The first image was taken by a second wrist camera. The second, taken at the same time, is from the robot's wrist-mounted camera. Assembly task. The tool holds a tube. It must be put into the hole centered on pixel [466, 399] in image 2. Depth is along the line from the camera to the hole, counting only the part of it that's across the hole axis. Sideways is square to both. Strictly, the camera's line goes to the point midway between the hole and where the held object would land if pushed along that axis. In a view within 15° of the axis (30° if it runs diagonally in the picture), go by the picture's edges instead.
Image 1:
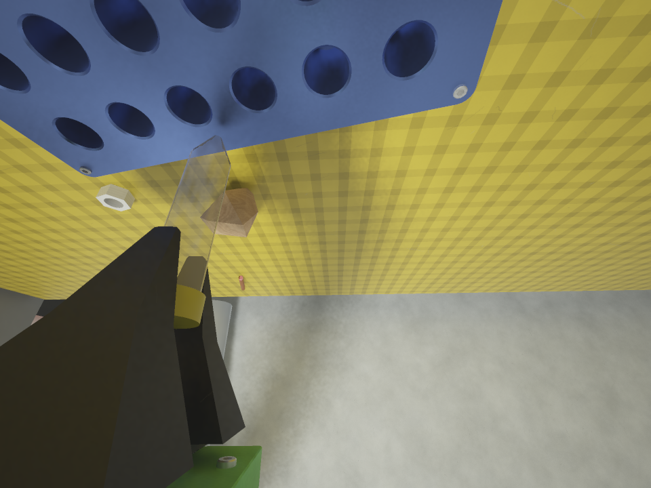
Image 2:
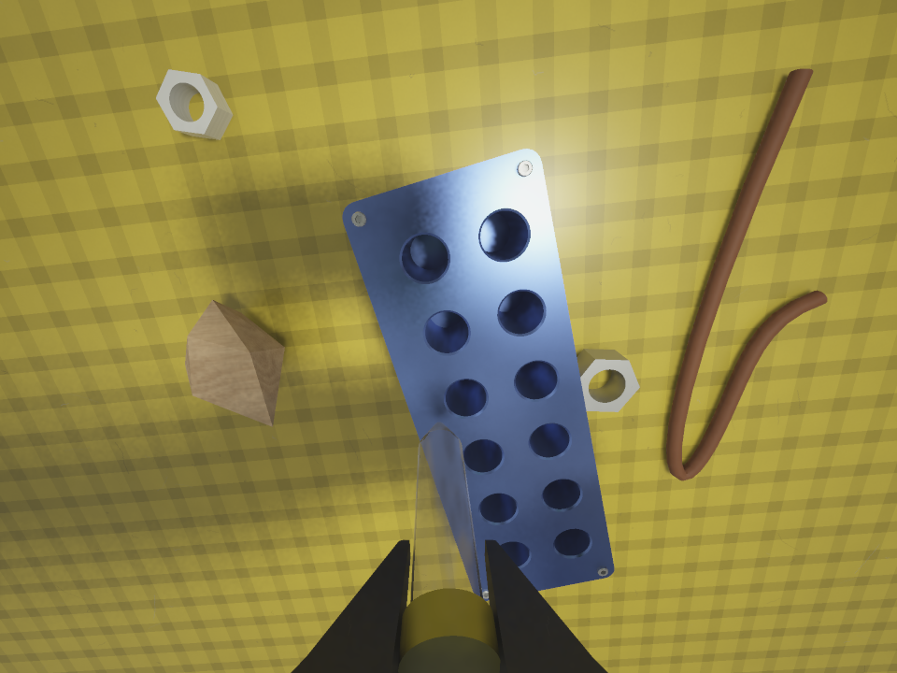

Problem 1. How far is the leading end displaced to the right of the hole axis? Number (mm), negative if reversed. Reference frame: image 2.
-10.5
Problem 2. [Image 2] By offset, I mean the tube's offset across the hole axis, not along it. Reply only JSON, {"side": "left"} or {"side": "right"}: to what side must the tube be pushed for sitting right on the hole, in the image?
{"side": "right"}
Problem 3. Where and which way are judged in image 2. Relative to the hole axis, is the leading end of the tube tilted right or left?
Left
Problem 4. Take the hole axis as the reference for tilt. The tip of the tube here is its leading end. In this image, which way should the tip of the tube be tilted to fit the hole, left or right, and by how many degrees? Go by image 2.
Right, 2 degrees
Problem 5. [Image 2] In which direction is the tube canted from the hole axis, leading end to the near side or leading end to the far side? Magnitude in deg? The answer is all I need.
Near side, 1°
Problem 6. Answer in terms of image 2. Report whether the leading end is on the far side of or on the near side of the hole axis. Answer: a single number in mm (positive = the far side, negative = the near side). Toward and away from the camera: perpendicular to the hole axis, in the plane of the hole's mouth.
8.1
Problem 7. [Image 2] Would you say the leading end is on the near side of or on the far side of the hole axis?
Far side
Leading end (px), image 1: [217, 139]
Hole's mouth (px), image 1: [188, 107]
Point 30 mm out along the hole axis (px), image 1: [166, 165]
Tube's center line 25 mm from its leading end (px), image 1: [204, 184]
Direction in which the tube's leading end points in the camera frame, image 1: [-0.01, -0.86, 0.51]
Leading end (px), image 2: [439, 426]
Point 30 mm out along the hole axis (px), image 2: [472, 448]
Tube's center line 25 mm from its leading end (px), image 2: [441, 473]
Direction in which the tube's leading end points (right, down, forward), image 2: [-0.03, -0.31, 0.95]
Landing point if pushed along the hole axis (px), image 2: [439, 419]
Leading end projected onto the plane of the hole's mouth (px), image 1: [219, 131]
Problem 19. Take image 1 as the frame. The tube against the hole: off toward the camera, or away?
away
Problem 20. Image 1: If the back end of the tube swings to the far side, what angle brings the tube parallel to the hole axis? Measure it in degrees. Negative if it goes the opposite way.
2
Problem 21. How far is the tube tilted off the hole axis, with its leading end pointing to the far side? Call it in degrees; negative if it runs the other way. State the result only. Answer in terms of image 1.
2
